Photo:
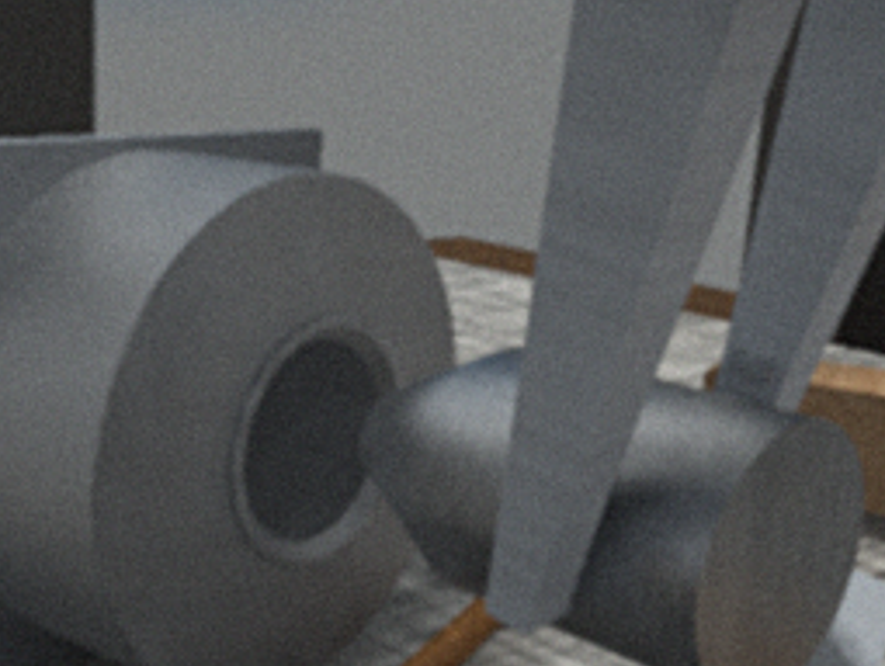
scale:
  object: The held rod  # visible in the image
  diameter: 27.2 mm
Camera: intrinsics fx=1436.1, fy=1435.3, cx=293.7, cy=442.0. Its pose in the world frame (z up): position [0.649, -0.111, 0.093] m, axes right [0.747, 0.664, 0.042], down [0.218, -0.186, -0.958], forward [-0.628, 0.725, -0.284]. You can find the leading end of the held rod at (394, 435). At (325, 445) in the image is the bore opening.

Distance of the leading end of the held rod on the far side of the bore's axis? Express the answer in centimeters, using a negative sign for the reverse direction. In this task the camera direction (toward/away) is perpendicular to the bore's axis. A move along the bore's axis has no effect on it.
-1.8

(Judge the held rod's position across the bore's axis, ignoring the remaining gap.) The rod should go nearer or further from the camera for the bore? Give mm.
Further, 18 mm.

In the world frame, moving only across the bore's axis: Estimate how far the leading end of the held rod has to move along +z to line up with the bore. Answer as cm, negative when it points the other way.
-1.0

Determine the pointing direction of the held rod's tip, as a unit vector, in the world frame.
[-0.99, 0.14, -0.01]

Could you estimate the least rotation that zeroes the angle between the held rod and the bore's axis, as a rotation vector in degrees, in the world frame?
[0, 0, 8]

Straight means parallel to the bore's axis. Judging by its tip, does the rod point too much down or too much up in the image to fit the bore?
up

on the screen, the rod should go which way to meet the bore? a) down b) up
a

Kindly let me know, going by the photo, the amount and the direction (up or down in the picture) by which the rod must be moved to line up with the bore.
Down, 4 mm

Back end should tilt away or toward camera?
away

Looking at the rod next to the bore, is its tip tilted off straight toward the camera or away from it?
Its tip is tilted off away from the camera.

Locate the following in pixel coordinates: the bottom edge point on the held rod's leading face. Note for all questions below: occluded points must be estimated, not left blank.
(380, 480)

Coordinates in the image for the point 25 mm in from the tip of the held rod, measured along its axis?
(563, 490)

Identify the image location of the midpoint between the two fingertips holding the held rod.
(626, 563)

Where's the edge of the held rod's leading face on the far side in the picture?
(425, 444)

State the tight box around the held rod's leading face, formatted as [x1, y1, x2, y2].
[360, 388, 428, 481]

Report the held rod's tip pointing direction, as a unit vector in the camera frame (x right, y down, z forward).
[-0.65, -0.24, 0.72]

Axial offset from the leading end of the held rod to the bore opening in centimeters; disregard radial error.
2.3 cm

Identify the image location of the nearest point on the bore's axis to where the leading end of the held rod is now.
(466, 485)

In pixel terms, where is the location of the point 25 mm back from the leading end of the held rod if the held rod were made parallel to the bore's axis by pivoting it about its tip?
(582, 486)

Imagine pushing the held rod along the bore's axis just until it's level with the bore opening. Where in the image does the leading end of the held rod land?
(248, 395)
